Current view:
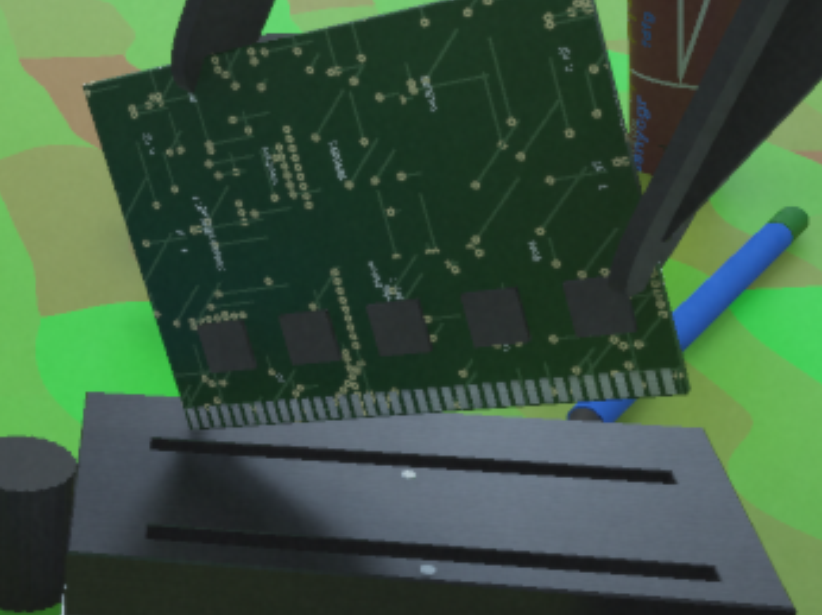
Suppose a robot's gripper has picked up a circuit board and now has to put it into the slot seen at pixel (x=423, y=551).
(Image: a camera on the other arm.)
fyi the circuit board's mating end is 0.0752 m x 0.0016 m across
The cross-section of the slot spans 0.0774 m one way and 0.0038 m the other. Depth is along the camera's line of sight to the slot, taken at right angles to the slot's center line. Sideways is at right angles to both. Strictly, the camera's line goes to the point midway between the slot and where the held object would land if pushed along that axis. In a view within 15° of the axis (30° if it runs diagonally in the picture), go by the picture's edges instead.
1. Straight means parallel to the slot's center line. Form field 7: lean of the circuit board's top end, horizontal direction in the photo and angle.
Left, 21°
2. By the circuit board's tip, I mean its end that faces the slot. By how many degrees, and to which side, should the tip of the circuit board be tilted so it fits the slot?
21° to the left
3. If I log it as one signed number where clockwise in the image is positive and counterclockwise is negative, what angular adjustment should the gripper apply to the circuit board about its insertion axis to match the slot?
-26°
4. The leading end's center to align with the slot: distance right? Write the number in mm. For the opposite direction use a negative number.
3.4
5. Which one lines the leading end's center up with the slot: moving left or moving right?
right
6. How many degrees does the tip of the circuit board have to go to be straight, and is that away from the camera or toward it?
6°, away from the camera
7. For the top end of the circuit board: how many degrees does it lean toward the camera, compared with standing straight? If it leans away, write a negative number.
-6°
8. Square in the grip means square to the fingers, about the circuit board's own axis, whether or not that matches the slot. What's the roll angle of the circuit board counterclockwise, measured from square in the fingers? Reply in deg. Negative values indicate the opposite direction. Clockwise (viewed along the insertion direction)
7
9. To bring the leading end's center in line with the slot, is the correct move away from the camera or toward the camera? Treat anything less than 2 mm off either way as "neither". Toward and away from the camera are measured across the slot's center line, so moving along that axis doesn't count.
toward
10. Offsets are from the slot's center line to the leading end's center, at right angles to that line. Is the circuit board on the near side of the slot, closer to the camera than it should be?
No
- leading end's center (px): x=416, y=412
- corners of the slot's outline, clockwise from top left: x=147, y=524, x=714, y=565, x=721, y=581, x=146, y=538
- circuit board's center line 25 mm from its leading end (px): x=372, y=255
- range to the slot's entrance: 26.8 cm
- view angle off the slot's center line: 58°
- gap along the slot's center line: 13.7 mm
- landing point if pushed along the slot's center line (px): x=406, y=492
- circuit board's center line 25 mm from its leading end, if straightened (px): x=436, y=257
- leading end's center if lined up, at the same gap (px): x=435, y=468
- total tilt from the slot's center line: 21°
